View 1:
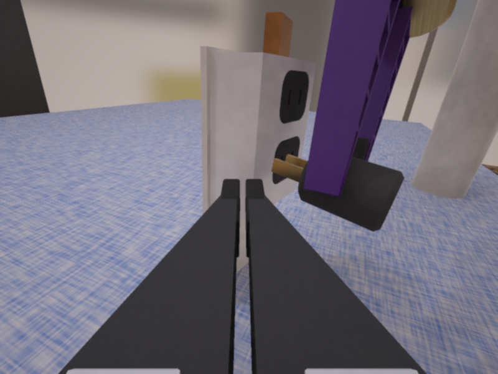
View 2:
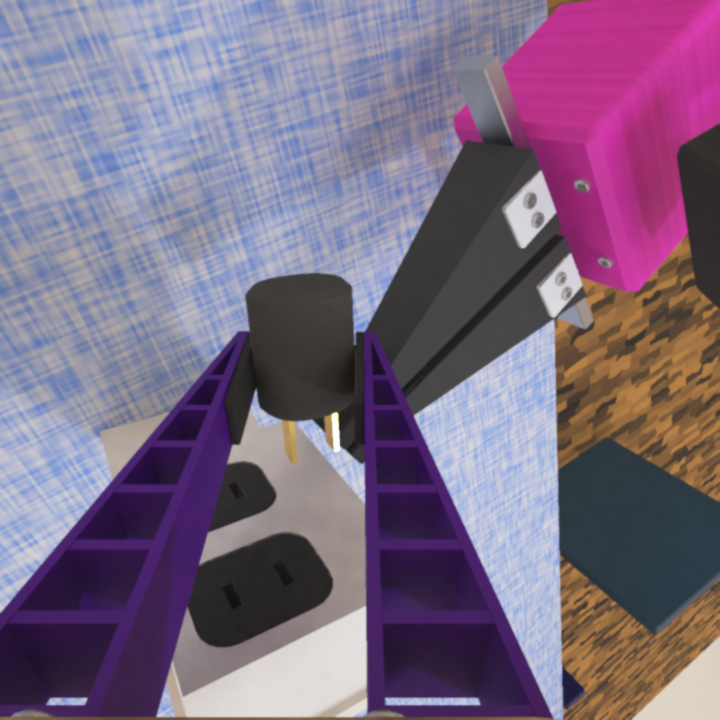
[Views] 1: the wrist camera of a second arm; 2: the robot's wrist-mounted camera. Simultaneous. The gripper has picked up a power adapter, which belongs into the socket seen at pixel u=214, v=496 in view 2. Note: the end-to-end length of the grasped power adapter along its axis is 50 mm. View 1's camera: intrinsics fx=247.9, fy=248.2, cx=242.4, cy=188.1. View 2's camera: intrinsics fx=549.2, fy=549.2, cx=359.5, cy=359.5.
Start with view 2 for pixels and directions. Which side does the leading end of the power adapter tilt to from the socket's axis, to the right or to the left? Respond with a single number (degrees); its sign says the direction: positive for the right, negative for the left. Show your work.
Leading end at (312, 453)
30 mm back along its center line: (304, 356)
If it were straight, that would be at (306, 360)
The difference has a component of 0.7 px to the left
At about 3.77 px/mm, that's 0.7 / 3.77 = 0.2 mm
Its rear end leans asin(0.2 / 30) = 0° that way
Final answer: 0

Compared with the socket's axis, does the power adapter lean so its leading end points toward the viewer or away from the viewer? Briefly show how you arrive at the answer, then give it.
If it were straight, the power adapter would be seen about 54° from end-on
It's seen about 59° from end-on
Its rear end leans 59 - 54 = 5° away from the viewer, so its leading end points toward the viewer
Final answer: toward

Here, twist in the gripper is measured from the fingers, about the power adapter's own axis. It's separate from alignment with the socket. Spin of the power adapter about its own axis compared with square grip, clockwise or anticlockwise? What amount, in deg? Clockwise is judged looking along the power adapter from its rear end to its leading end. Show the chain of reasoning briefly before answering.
Across its leading end, its midline runs from (289, 459) to (335, 446)
Square in the fingers, that would run from (287, 453) to (337, 452)
So it's rolled about 26° anticlockwise
Final answer: 26° anticlockwise

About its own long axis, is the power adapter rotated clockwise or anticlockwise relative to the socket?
clockwise

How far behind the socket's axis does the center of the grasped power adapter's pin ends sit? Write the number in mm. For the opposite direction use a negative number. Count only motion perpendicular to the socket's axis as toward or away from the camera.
1.0
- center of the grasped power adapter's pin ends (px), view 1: (279, 162)
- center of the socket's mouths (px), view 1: (286, 159)
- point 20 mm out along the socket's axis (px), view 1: (319, 168)
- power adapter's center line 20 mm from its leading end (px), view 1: (318, 176)
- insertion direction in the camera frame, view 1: [-0.80, -0.29, 0.52]
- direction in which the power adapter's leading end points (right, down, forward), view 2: [0.04, 0.93, 0.38]
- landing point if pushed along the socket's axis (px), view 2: (314, 478)
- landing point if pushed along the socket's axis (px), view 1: (263, 157)
